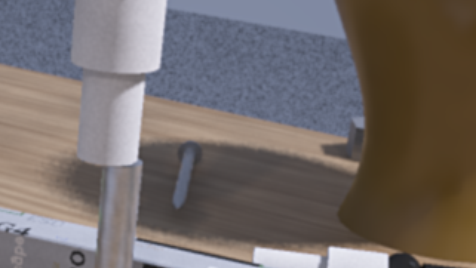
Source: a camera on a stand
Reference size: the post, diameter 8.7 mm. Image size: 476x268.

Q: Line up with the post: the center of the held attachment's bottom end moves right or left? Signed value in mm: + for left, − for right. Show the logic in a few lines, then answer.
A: Lower end at x=106, y=158, post at x=123, y=161
Gap along the axis ≈ 0.2 mm
Pushed straight on, it lands at x=106, y=158
Its miss has a component of 16.5 px left
Scale that way ≈ 4.51 px/mm
Offset = 16.5 / 4.51 = 3.7 mm
So: -3.7
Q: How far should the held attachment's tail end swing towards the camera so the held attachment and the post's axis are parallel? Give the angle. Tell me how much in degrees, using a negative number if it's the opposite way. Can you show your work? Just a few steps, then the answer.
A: Lower end at x=106, y=158
30 mm back along its center line: x=118, y=20
If it were straight, that would be at x=118, y=20
The difference has a component of 0.0 px away from the camera
At about 0.86 px/mm, that's 0.0 / 0.86 = 0.0 mm
Its tail end leans asin(0.0 / 30) = 0° that way
So: 0
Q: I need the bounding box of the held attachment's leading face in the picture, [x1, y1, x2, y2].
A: [76, 149, 136, 167]
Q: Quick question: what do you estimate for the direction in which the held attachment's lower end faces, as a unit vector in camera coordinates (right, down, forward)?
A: [-0.06, 0.89, 0.45]
